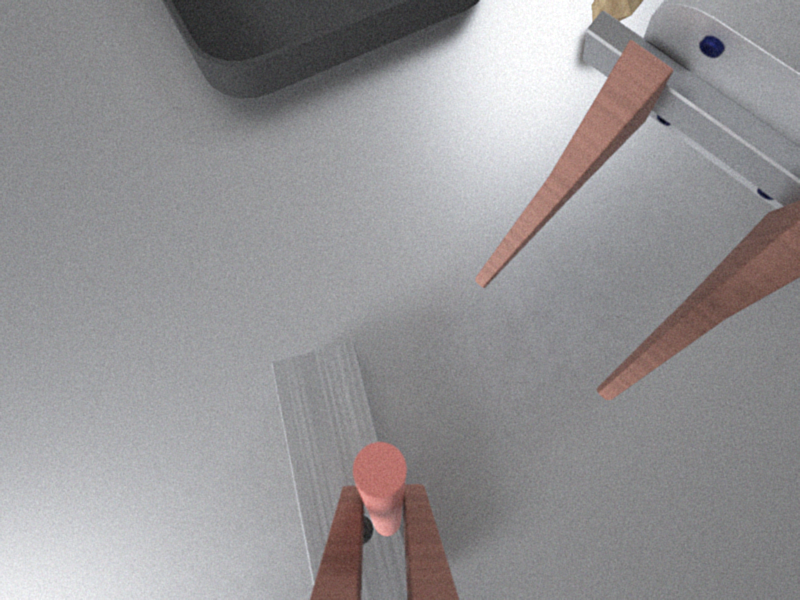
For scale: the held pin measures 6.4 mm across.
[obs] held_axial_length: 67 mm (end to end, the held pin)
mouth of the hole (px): (359, 529)
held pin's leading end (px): (387, 521)
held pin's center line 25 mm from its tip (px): (385, 509)
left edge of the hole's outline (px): (345, 529)
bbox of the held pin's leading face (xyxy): [374, 506, 400, 535]
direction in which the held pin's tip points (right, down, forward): [0.00, 0.49, 0.87]
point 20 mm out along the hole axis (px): (356, 541)
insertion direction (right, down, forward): [-0.03, 0.31, 0.95]
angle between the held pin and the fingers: 50 degrees
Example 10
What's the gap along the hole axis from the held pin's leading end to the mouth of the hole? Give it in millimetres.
Can't tell exactly from nearly end-on: probably 16 to 32 mm. A side view would help.
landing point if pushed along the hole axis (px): (386, 509)
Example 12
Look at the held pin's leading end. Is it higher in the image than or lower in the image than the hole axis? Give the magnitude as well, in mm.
5 mm higher
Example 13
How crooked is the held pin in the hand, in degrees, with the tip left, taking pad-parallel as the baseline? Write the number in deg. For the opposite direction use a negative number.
-1
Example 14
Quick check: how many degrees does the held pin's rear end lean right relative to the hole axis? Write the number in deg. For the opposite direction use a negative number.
-1
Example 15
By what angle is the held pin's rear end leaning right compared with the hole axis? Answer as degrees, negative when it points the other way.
-1
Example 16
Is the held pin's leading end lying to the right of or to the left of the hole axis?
right
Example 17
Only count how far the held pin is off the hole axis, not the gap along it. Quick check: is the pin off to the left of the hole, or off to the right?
It's off to the right.
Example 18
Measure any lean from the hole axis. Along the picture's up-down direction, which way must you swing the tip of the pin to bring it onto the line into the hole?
Upward
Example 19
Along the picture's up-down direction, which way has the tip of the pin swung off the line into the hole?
Downward
